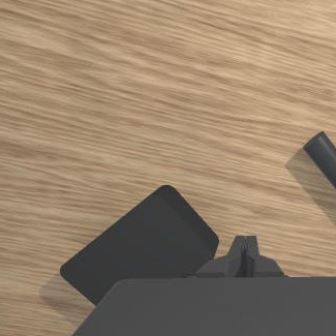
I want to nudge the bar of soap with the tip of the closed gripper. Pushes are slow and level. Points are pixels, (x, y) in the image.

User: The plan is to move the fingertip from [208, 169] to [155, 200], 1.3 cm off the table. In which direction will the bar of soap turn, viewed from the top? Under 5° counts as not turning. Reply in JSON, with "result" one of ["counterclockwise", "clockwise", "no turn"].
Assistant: {"result": "counterclockwise"}

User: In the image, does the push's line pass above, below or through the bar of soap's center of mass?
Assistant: Above it

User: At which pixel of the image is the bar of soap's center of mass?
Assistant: [144, 255]
